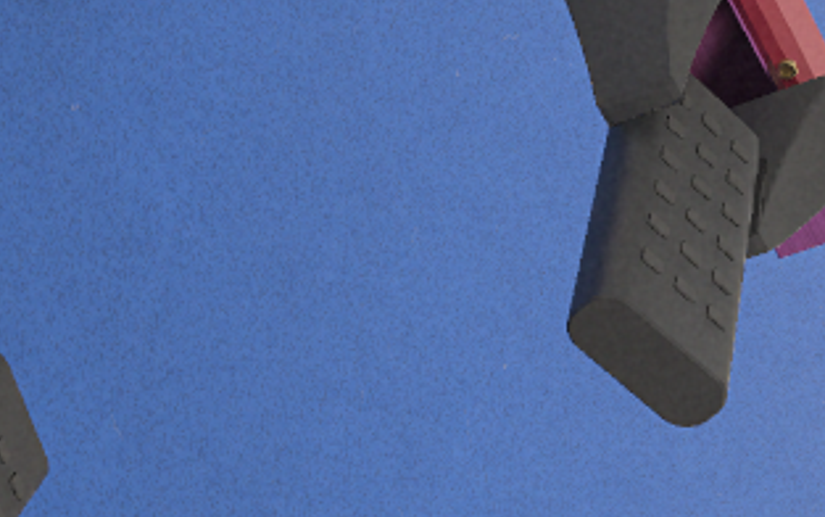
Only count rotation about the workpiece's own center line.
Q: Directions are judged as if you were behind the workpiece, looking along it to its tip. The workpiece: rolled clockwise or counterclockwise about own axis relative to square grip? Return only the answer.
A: Clockwise
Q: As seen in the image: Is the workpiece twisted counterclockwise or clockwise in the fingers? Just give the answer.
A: Counterclockwise
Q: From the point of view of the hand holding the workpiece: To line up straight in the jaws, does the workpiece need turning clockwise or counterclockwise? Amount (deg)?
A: Counterclockwise, 20 deg
